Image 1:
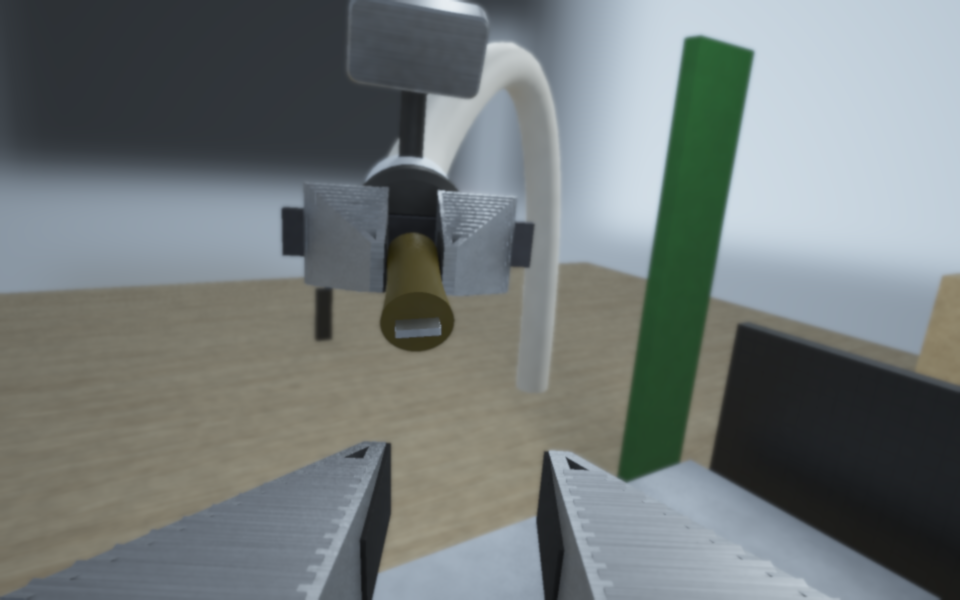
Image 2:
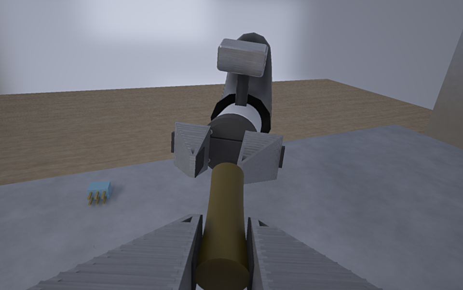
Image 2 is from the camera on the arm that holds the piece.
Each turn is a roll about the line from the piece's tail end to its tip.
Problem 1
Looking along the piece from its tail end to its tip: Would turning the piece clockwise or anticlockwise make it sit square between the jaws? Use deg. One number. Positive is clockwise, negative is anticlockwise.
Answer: -6
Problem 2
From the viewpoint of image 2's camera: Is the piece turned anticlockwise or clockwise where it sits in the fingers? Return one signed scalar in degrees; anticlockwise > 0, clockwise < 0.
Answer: -6
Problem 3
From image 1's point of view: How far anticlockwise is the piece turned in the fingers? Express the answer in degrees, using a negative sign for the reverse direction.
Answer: +6
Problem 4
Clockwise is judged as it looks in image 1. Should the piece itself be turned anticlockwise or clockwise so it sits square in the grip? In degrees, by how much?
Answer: Clockwise, 6 degrees
